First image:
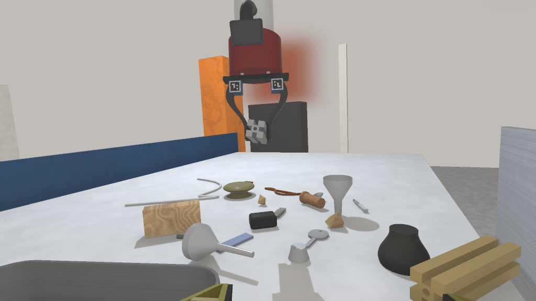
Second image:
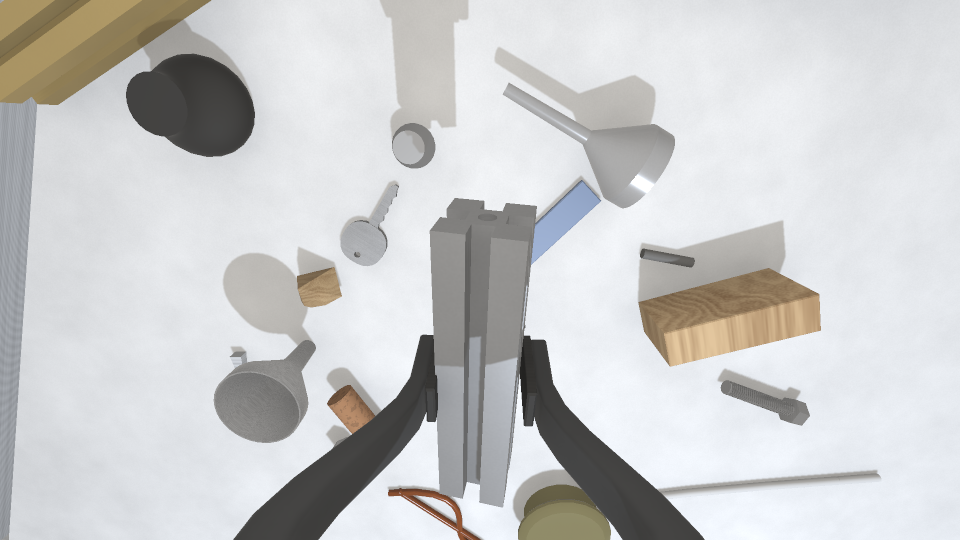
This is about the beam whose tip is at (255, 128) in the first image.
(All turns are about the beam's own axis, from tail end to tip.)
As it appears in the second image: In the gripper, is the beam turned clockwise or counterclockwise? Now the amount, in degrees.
Clockwise, 10°
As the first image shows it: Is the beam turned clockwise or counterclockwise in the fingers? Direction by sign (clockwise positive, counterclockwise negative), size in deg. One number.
10
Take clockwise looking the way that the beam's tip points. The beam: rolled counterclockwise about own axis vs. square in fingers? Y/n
Yes
